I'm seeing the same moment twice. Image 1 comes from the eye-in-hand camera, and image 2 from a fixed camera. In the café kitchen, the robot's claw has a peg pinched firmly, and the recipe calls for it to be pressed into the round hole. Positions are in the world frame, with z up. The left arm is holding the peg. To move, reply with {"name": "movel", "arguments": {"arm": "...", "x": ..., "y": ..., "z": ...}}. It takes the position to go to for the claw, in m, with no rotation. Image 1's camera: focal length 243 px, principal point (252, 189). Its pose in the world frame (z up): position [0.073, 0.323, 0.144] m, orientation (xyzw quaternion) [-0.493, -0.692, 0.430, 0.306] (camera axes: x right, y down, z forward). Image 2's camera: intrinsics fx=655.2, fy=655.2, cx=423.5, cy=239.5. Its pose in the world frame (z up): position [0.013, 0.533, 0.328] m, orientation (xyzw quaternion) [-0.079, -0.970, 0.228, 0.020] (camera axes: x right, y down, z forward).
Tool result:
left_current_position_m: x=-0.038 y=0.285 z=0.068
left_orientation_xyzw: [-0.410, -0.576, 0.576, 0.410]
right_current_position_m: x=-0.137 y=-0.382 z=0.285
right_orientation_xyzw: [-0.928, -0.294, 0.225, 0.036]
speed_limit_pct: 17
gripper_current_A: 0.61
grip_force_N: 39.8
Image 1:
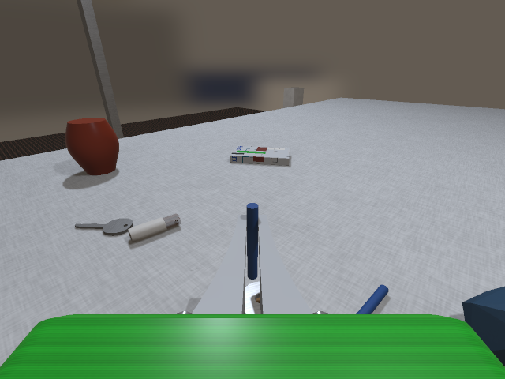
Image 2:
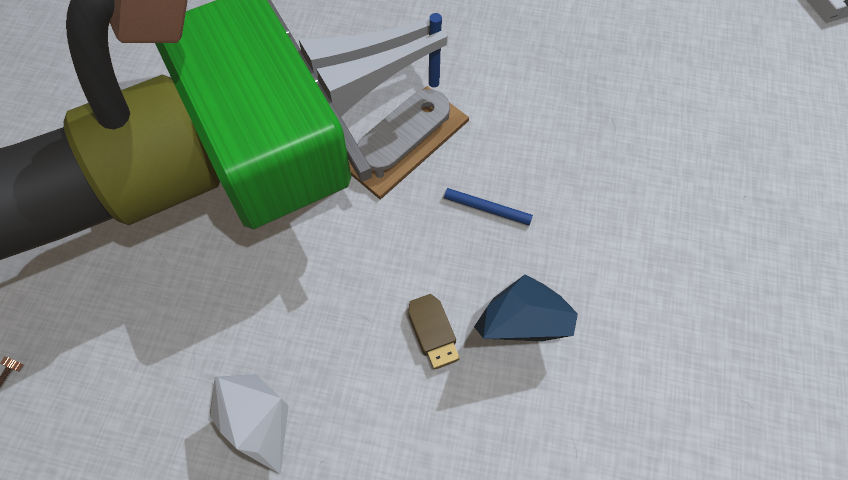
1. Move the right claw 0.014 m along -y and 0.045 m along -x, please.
{"name": "movel", "arguments": {"arm": "right", "x": -0.182, "y": -0.396, "z": 0.285}}
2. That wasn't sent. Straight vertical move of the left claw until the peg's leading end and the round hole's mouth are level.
{"name": "movel", "arguments": {"arm": "left", "x": -0.038, "y": 0.285, "z": 0.057}}
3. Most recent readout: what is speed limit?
17%
